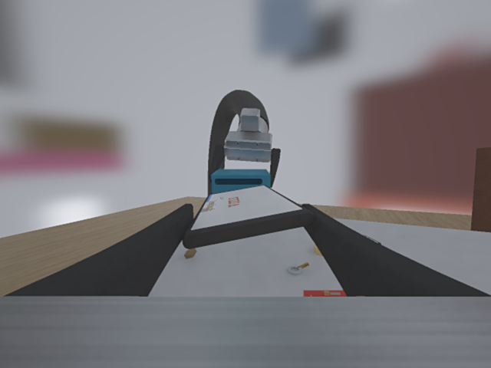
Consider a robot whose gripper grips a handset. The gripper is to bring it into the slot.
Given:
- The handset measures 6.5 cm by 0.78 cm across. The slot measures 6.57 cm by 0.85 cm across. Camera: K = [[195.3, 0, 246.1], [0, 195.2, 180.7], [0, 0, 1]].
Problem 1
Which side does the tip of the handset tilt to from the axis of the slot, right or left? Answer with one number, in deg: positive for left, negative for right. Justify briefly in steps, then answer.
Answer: Tip at (237, 193)
50 mm back along its center line: (240, 202)
If it were straight, that would be at (234, 207)
The difference has a component of 6.1 px right
At about 1.21 px/mm, that's 6.1 / 1.21 = 5.0 mm
Its back end leans asin(5.0 / 50) = 6° that way, so its tip points left
Answer: 6

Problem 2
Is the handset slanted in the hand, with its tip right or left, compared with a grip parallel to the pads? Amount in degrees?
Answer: 6° left

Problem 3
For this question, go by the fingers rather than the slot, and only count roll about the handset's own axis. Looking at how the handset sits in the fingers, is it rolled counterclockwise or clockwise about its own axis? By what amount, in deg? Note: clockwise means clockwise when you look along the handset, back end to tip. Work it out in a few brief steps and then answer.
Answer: Across its tip, its midline runs from (208, 198) to (265, 188)
Square in the fingers, that would run from (208, 193) to (266, 192)
So it's rolled about 9° counterclockwise
Answer: 9° counterclockwise

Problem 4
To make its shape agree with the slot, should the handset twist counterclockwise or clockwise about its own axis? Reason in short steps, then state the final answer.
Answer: Across its tip, its midline runs from (208, 198) to (265, 188)
Matched to the slot, that would run from (208, 193) to (266, 192)
So it's rolled about 9° counterclockwise
Answer: Clockwise

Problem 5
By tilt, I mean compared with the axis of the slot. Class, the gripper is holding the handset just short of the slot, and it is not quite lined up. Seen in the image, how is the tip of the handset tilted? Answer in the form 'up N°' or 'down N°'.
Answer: down 5°

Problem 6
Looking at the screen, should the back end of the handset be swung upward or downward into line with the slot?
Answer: downward
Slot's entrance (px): (238, 181)
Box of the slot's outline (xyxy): [214, 178, 262, 184]
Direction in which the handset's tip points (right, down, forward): [-0.10, -0.09, 0.99]
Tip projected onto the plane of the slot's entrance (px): (239, 182)
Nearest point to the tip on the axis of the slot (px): (235, 191)
